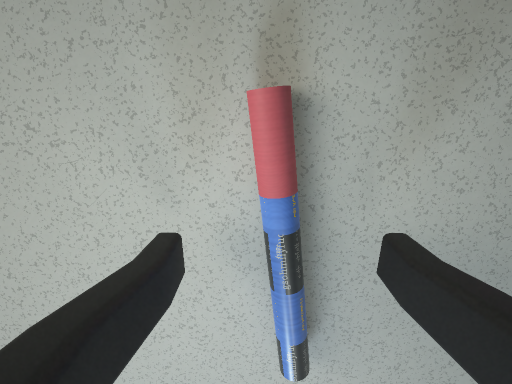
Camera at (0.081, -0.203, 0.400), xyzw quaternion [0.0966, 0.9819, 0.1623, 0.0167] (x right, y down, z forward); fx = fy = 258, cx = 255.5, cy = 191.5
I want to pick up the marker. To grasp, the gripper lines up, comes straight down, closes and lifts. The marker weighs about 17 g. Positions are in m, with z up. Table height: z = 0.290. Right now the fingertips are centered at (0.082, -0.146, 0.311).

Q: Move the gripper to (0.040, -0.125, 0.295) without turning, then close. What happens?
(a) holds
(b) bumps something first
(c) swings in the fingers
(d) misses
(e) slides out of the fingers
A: b

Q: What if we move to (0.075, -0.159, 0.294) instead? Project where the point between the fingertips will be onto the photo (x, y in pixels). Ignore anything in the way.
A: (288, 203)
